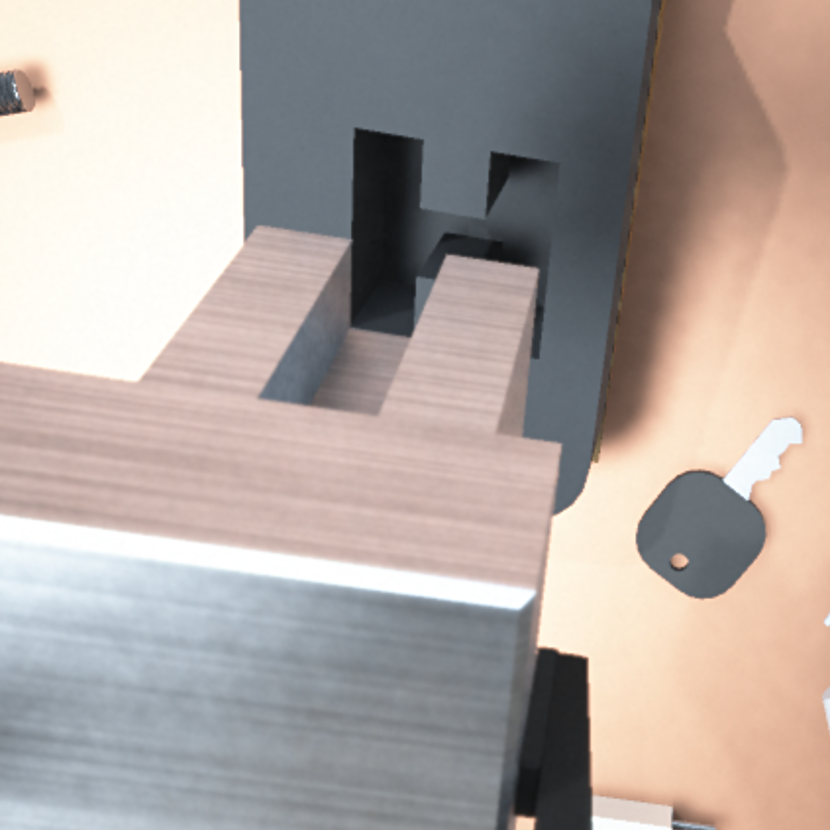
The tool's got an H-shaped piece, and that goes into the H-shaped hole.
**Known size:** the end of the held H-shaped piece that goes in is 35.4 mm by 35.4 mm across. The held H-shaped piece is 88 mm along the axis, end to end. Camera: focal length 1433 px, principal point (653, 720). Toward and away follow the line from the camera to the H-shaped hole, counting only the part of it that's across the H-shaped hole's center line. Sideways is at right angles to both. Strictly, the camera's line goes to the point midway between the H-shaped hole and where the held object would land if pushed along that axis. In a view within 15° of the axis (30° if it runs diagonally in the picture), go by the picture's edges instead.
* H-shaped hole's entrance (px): (450, 248)
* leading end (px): (394, 378)
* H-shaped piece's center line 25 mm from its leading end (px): (357, 463)
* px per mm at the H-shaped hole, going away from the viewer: 5.3
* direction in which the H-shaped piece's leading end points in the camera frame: [0.03, -0.60, 0.80]
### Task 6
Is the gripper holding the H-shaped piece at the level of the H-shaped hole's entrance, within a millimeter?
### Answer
no
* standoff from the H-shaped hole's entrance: 76 mm
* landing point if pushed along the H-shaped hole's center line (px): (488, 212)
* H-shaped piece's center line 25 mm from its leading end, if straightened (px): (348, 458)
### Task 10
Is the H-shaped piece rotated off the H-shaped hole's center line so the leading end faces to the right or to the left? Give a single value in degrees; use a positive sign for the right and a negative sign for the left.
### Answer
-3
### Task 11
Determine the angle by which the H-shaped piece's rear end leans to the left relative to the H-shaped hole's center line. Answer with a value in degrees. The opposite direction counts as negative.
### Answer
-3
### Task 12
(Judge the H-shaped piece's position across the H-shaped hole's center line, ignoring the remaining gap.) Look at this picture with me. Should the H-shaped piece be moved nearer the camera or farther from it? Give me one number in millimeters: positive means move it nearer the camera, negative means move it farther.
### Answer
-9 mm
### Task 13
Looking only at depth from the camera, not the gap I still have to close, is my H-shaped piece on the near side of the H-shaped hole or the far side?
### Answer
It's on the near side.
